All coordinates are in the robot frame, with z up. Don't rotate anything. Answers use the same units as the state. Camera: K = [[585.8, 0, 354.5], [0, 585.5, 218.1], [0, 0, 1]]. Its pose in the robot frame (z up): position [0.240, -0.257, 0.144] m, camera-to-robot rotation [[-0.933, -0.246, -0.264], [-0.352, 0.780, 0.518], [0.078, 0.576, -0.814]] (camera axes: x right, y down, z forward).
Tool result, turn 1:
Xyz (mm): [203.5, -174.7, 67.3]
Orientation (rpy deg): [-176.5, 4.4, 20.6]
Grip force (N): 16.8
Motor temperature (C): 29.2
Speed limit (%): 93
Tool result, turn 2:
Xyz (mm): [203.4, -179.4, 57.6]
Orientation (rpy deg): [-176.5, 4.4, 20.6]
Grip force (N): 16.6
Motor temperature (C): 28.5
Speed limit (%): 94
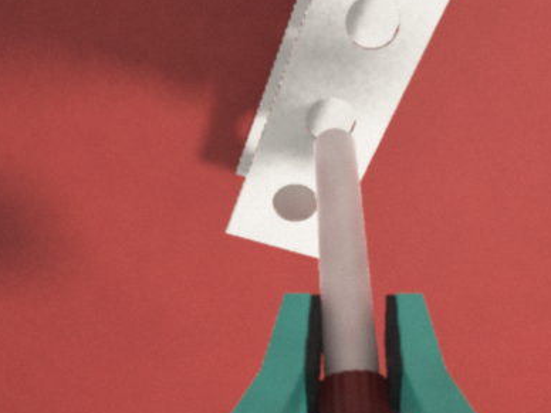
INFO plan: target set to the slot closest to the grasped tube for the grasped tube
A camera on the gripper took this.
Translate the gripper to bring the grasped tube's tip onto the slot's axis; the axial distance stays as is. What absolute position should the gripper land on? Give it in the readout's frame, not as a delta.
[204.6, -180.9, 57.6]
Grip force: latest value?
16.6 N
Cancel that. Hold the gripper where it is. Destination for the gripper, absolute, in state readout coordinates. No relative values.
[203.4, -179.4, 57.6]
